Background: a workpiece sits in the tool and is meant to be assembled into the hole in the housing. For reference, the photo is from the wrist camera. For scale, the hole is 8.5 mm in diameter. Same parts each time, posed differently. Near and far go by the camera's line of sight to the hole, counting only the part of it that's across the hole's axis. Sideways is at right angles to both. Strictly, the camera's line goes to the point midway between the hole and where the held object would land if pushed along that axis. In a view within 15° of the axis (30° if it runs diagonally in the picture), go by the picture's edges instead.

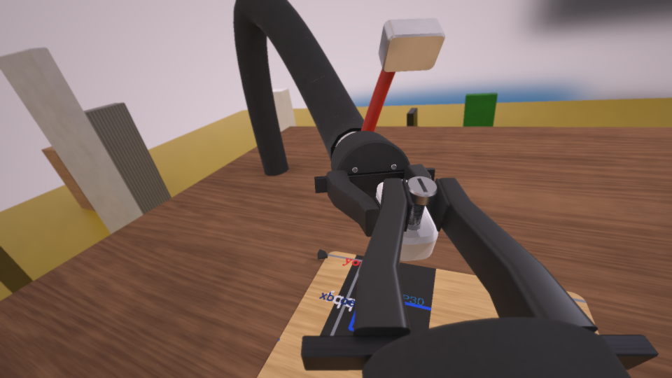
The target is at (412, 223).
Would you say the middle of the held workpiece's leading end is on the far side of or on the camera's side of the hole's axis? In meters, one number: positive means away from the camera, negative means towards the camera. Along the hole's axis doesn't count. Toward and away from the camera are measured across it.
0.000
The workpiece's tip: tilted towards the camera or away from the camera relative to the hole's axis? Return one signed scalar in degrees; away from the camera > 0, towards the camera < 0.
0.0
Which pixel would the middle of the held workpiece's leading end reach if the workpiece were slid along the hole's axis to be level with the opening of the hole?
(412, 223)

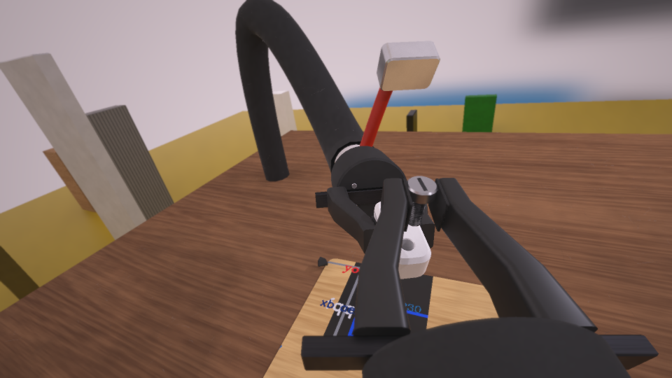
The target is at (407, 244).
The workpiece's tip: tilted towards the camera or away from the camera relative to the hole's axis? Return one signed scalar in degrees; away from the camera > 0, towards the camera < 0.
-2.5
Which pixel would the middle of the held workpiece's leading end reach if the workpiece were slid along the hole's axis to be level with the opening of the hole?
(407, 244)

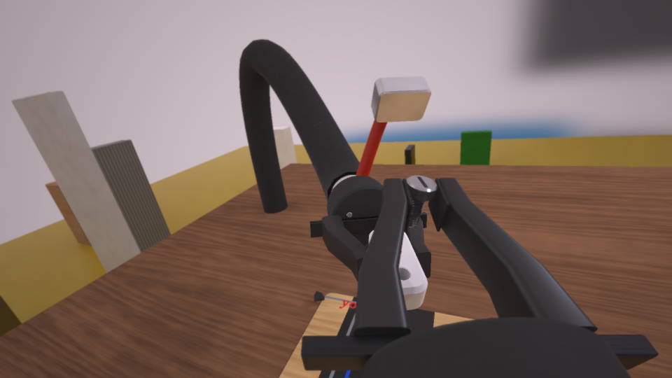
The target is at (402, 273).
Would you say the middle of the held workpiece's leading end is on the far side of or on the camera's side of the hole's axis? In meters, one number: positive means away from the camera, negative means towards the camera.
0.010
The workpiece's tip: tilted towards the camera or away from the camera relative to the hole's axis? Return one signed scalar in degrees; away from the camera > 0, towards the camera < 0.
-5.1
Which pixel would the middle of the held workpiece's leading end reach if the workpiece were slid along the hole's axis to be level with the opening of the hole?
(403, 260)

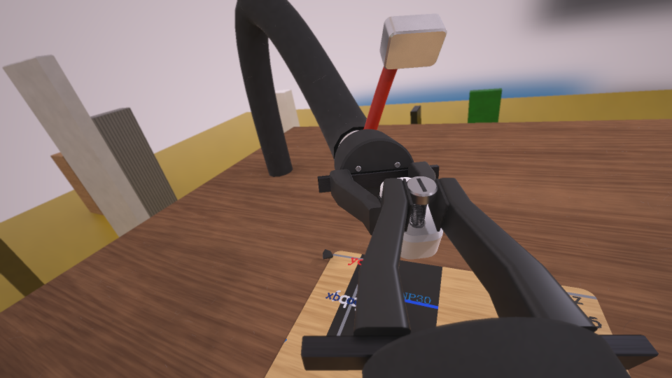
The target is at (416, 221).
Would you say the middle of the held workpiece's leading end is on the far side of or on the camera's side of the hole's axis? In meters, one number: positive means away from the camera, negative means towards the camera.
0.000
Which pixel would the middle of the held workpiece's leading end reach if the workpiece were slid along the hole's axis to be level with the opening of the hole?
(416, 221)

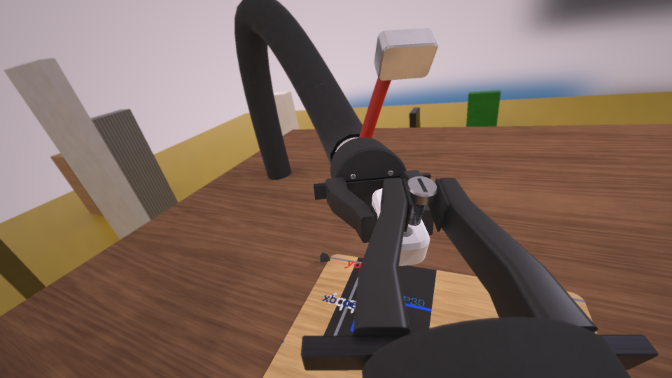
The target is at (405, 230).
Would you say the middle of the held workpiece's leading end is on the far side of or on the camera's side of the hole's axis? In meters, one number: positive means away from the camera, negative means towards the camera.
-0.001
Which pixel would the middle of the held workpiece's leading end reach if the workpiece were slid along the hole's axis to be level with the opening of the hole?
(410, 233)

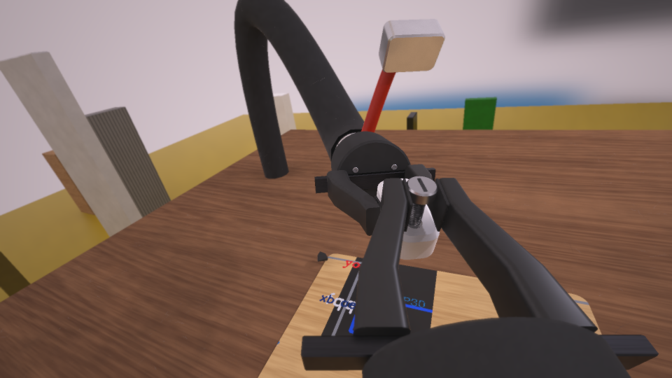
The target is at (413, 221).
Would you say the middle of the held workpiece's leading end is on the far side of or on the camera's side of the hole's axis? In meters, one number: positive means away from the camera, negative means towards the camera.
0.000
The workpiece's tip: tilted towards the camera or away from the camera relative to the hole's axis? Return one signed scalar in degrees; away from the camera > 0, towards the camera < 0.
0.0
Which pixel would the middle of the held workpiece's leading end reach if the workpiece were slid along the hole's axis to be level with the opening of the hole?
(413, 222)

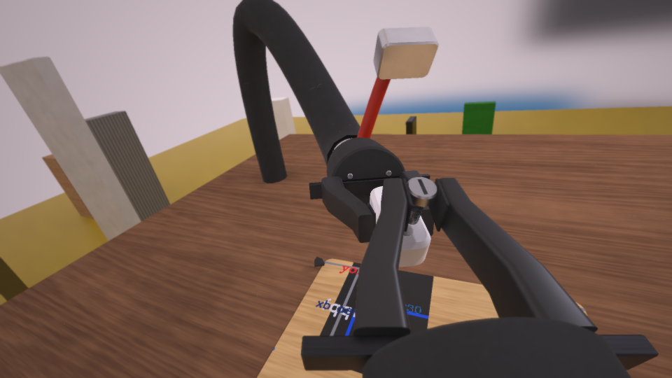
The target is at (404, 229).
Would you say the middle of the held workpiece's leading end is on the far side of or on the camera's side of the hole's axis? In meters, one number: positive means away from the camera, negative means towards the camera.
0.005
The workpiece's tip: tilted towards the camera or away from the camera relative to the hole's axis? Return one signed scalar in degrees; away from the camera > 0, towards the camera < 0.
5.2
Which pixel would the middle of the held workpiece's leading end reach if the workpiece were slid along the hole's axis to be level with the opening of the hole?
(409, 224)
